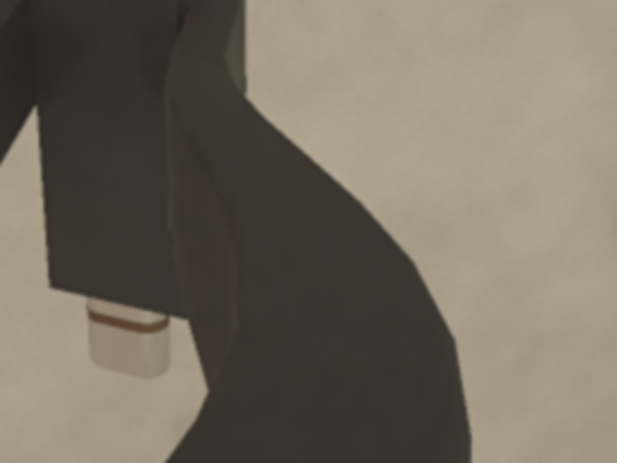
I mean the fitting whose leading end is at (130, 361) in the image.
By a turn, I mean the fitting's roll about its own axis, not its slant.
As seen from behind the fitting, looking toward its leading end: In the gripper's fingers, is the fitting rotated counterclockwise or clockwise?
clockwise
